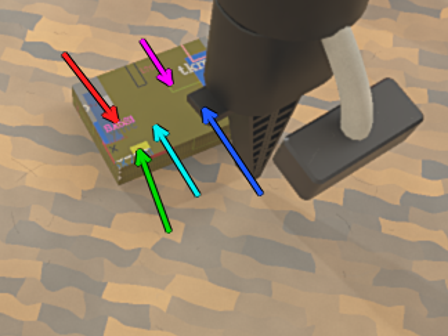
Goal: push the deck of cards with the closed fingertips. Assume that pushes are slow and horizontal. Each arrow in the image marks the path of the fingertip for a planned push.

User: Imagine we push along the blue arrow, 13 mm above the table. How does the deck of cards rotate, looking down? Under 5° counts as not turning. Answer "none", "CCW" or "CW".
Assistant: CCW

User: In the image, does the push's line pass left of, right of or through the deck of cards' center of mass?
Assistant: Right of it

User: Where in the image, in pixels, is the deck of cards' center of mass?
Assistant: (164, 107)

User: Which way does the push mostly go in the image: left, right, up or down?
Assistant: up
